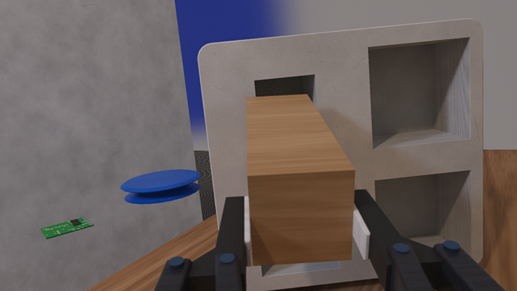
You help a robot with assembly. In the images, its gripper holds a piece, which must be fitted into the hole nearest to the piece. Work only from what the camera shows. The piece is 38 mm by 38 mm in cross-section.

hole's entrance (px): [287, 107]
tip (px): [277, 124]
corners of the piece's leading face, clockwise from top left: [245, 97], [307, 94], [307, 151], [249, 154]
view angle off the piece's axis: 18°
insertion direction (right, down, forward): [-0.05, -0.17, 0.98]
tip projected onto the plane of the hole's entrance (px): [276, 124]

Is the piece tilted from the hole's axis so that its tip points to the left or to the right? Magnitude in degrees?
right, 1°

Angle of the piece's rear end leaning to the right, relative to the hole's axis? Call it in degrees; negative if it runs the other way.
-1

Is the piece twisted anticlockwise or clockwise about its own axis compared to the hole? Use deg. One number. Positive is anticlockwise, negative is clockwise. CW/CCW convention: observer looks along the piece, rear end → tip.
-3

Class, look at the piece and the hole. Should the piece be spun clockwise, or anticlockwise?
anticlockwise

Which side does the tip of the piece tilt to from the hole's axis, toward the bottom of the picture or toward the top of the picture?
up

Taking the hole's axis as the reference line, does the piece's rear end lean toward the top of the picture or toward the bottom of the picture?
down

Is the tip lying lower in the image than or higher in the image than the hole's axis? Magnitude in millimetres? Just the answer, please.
lower, 10.5 mm
